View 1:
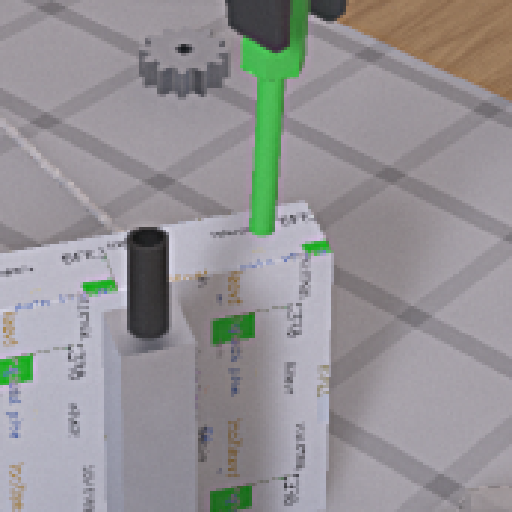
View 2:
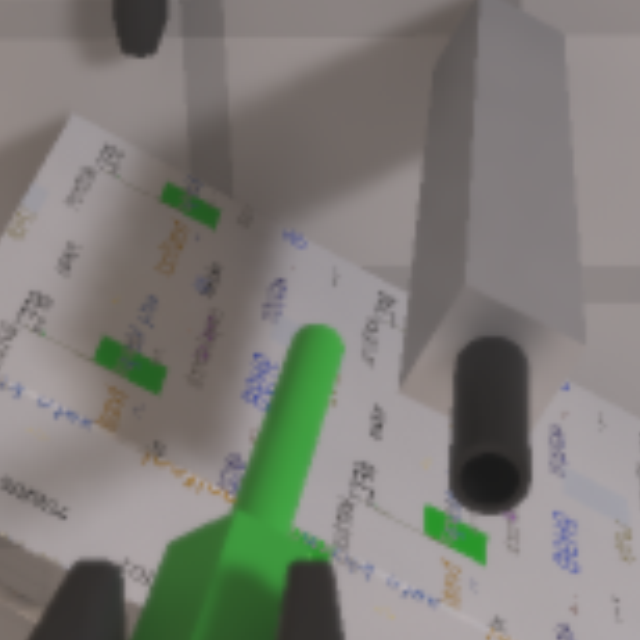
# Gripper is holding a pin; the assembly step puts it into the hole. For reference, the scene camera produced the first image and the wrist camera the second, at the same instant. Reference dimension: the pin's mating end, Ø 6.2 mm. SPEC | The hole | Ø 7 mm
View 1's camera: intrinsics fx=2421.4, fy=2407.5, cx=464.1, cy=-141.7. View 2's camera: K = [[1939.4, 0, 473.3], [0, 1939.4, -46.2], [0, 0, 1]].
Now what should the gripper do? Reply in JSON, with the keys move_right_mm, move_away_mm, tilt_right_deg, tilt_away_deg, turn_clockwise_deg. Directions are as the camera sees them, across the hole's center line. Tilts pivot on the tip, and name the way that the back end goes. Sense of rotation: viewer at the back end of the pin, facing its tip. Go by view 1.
{"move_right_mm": -26.1, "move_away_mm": -2.1, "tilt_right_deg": -3, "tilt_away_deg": -3, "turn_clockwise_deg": 0}
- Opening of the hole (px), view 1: (147, 238)
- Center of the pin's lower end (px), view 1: (262, 229)
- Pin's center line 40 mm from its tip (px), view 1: (271, 78)
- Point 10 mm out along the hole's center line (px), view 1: (147, 202)
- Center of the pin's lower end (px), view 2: (317, 347)
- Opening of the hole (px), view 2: (489, 479)
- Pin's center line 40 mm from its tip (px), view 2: (248, 556)
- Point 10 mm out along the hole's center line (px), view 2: (488, 529)
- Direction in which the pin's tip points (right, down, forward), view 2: [0.08, -0.30, 0.95]
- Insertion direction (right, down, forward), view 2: [0.02, -0.30, 0.95]
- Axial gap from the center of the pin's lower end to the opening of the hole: 1 mm
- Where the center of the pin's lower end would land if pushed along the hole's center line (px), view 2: (317, 344)
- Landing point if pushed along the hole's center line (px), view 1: (261, 231)
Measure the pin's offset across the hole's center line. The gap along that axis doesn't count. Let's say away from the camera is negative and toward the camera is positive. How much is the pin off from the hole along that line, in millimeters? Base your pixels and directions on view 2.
+15 mm
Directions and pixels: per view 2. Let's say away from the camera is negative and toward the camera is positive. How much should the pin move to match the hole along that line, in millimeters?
-15 mm
